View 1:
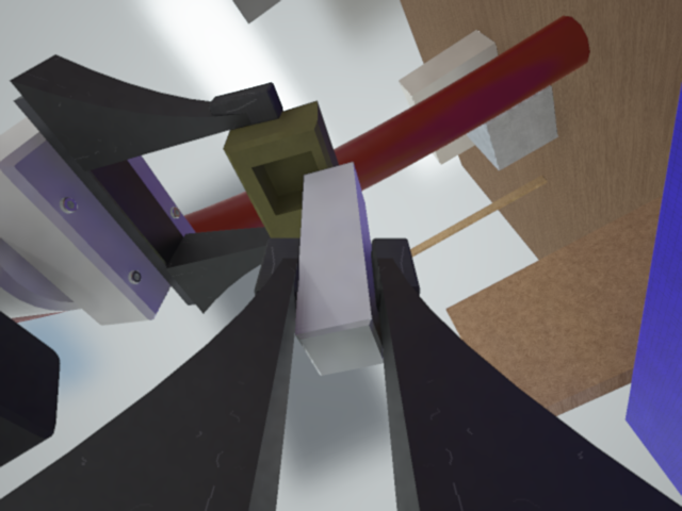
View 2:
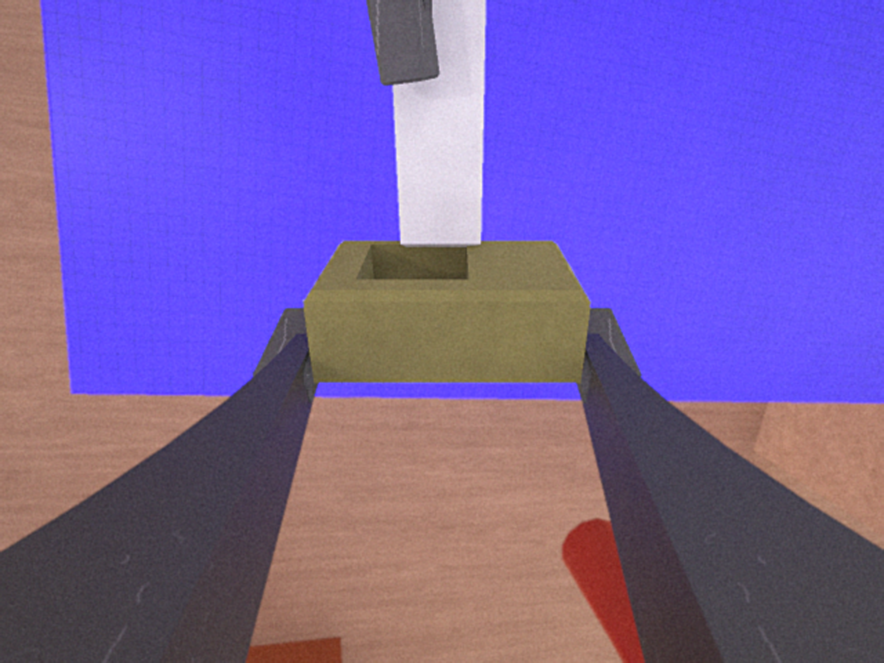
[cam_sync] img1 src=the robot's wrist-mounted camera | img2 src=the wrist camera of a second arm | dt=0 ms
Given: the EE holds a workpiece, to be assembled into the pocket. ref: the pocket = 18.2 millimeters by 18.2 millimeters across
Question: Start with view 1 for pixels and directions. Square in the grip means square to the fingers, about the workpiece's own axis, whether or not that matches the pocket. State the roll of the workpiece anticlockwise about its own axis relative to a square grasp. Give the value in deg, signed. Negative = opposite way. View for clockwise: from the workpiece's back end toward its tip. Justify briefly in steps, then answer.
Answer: Across its tip, its midline runs from (314, 193) to (356, 182)
Square in the fingers, that would run from (313, 188) to (357, 187)
So it's rolled about 16° anticlockwise
=> 16
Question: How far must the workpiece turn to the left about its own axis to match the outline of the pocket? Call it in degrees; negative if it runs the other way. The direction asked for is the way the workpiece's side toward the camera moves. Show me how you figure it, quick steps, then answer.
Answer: Across its tip, its midline runs from (314, 193) to (356, 182)
Matched to the pocket, that would run from (314, 193) to (356, 182)
So it's rolled about 0°
=> 0
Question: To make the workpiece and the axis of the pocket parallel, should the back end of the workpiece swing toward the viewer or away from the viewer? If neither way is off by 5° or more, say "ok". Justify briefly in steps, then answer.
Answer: Tip at (335, 187)
50 mm back along its center line: (342, 319)
If it were straight, that would be at (342, 320)
The difference has a component of 0.7 px toward the viewer
At about 3.04 px/mm, that's 0.7 / 3.04 = 0.2 mm
Its back end leans asin(0.2 / 50) = 0° that way
=> ok
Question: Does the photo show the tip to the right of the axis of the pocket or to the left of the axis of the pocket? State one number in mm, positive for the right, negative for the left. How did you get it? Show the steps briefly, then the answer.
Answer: Tip at (335, 187), pocket at (292, 185)
Gap along the axis ≈ 0.8 mm
Pushed straight in, it lands at (335, 186)
Its miss has a component of 43.2 px to the right
Scale that way ≈ 3.34 px/mm
Offset = 43.2 / 3.34 = 12.9 mm
=> 12.9
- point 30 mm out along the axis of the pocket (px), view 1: (286, 252)
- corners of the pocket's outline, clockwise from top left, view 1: (251, 167), (311, 150), (330, 201), (275, 215)
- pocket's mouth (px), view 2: (415, 260)
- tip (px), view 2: (441, 235)
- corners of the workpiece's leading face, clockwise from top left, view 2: (410, 226), (473, 226), (476, 246), (405, 246)
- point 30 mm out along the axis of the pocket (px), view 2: (409, 71)
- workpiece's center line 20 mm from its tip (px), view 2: (440, 127)
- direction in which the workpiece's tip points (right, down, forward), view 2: [0.00, 0.90, 0.44]
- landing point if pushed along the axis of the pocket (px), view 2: (441, 239)
